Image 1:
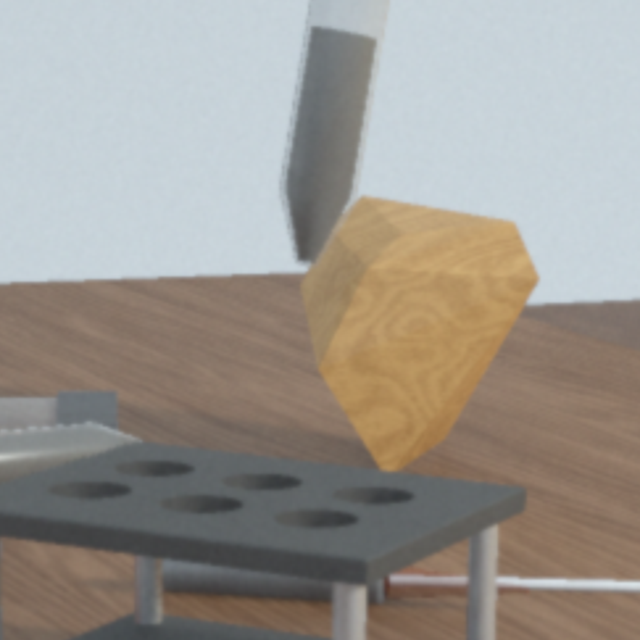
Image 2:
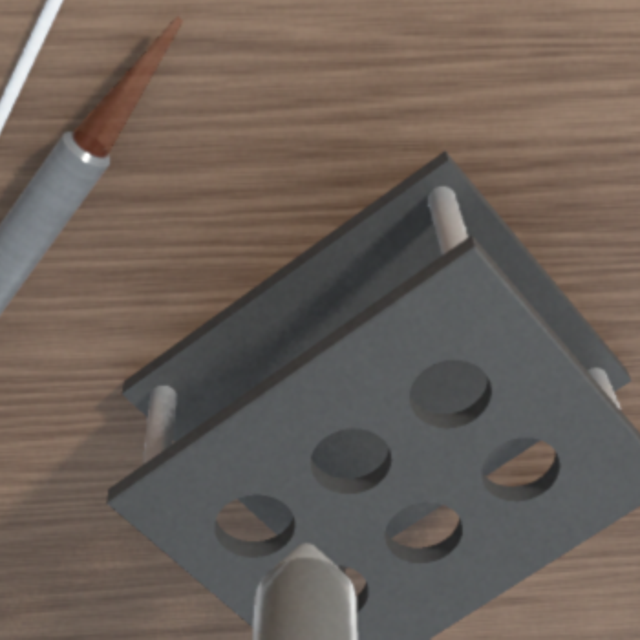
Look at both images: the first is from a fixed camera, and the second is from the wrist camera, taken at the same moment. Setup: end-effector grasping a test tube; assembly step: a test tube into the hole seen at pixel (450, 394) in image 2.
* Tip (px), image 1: [305, 266]
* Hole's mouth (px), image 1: [373, 495]
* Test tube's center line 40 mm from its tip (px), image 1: [344, 32]
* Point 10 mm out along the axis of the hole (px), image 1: [374, 436]
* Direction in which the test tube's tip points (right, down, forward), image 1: [-0.18, 0.98, 0.13]
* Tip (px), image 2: [306, 553]
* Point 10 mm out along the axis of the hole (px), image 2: [459, 431]
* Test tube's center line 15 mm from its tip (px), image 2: [305, 614]
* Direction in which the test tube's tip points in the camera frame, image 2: [-0.07, -0.28, 0.96]
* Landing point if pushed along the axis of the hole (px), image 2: [297, 406]
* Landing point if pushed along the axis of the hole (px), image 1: [303, 467]
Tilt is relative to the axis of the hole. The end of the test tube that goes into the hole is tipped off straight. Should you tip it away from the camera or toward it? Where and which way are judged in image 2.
toward
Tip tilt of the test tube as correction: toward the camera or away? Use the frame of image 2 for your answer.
As correction, the tip should be tilted 11° toward the camera.
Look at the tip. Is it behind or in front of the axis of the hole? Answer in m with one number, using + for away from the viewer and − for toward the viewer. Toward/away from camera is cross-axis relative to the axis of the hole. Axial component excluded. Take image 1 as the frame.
+0.0224
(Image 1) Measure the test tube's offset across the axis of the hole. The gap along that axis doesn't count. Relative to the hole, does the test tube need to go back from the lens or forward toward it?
Forward toward the lens, 22.4 mm.
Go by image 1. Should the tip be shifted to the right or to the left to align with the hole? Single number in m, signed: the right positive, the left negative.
+0.0120
